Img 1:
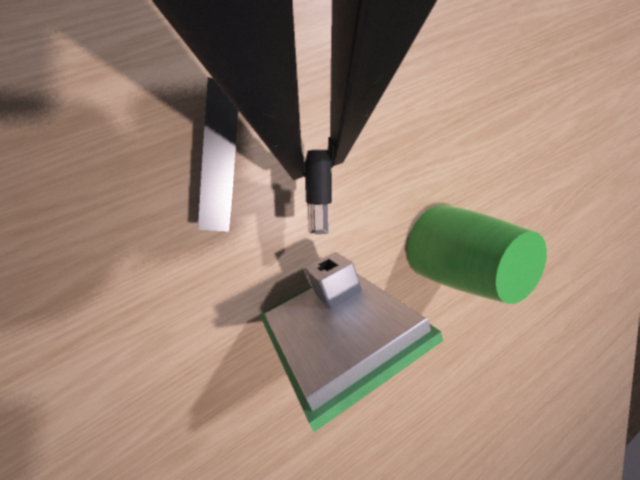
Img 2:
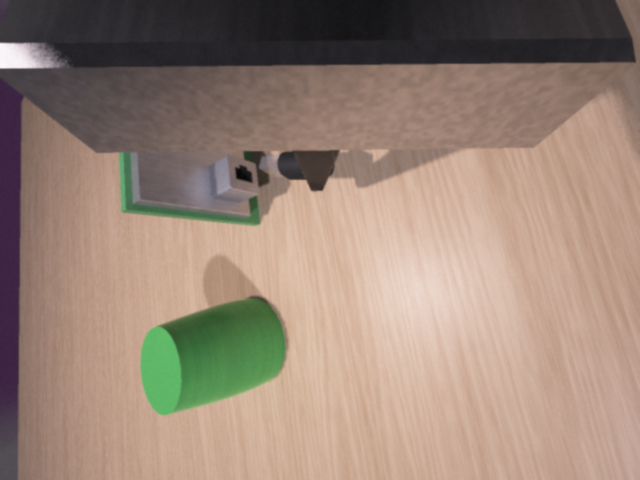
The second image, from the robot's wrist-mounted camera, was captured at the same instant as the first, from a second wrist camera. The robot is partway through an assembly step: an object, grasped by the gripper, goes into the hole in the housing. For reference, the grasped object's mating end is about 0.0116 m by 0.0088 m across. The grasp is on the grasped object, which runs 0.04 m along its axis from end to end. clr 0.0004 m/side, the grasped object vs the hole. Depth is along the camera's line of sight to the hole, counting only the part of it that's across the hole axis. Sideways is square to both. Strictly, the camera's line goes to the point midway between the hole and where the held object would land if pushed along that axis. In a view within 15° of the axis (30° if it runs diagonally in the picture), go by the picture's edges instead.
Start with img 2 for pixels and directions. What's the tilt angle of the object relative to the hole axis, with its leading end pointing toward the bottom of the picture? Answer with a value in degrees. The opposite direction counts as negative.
-16

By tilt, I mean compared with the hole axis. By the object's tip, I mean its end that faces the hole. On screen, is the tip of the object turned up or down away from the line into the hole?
up

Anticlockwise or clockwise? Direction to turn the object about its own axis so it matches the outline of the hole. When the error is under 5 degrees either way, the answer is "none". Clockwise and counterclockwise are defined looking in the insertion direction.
Anticlockwise
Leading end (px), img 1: (319, 231)
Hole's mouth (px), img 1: (328, 264)
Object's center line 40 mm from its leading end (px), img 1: (317, 151)
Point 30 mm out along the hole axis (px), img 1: (309, 214)
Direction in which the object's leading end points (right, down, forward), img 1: [0.03, 0.97, 0.24]
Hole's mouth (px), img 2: (244, 175)
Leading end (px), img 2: (267, 167)
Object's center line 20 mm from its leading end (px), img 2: (294, 166)
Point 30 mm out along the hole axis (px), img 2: (280, 156)
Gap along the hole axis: 19 mm
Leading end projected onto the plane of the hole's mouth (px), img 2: (245, 178)
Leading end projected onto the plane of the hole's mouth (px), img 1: (330, 262)

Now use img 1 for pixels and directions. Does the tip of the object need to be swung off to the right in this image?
Yes.

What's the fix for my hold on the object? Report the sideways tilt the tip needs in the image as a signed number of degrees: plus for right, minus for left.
18°
